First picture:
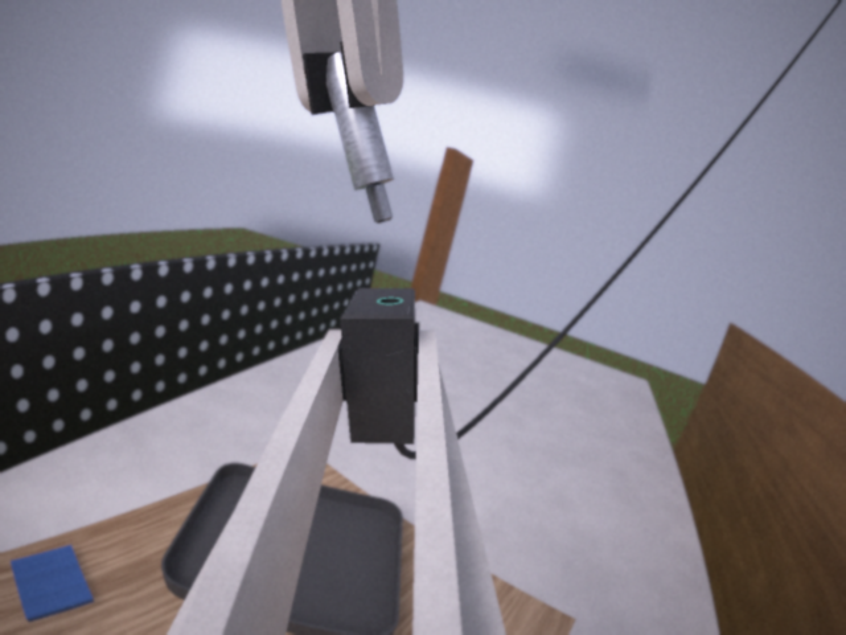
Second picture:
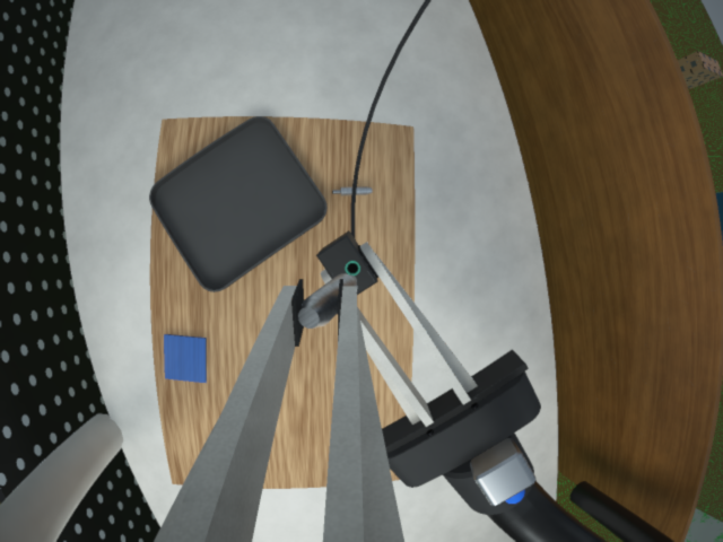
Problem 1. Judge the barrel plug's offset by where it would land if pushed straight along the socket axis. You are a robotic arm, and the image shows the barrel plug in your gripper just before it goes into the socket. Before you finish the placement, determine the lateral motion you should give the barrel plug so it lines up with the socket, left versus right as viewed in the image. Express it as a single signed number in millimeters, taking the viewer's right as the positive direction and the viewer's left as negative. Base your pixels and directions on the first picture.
+1.2 mm
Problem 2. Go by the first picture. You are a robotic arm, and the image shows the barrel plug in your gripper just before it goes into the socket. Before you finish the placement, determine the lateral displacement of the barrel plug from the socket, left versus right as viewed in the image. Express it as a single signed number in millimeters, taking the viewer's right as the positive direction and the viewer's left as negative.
-1.2 mm
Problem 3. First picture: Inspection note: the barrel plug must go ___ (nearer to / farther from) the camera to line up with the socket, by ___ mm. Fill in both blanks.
Farther from, 1.4 mm
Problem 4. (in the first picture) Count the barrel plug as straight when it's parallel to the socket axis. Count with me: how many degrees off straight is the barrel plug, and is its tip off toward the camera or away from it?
6.5 degrees, toward the camera.
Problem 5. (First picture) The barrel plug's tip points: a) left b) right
b
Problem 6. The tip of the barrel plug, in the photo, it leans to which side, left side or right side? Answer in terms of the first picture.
right
